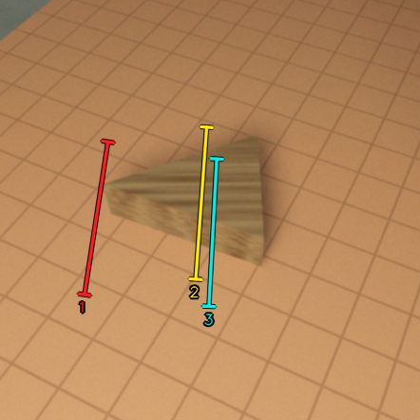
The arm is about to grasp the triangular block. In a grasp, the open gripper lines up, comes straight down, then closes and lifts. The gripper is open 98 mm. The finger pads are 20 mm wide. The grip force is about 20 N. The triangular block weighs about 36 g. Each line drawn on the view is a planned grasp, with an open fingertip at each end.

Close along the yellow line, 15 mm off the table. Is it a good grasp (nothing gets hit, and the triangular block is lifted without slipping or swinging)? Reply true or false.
true
